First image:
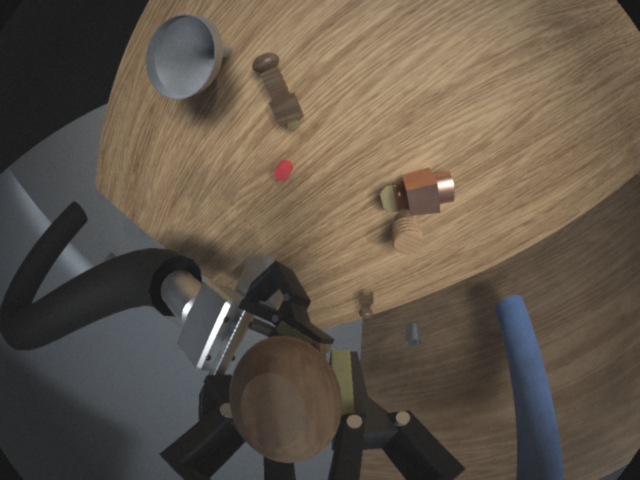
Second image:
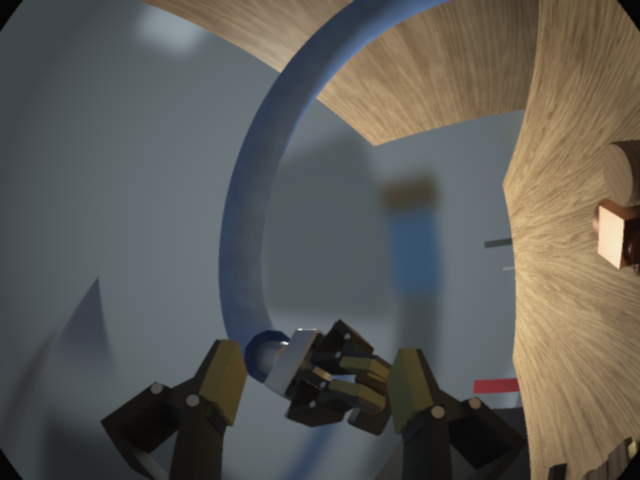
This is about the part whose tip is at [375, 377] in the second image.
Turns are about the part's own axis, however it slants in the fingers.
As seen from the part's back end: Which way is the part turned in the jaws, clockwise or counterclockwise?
Counterclockwise
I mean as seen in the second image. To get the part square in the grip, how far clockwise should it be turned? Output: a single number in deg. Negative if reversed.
-7
